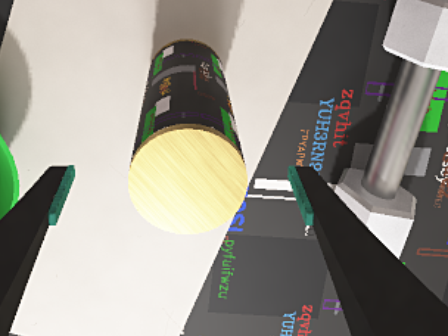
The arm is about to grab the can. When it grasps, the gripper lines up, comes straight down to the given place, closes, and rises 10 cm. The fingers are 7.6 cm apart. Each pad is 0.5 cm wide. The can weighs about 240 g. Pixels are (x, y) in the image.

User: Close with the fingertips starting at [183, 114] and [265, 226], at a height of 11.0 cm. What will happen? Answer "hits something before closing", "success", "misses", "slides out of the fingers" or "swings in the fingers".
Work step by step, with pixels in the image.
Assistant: Way in: a finger hits the can at [177, 138].
Answer: hits something before closing
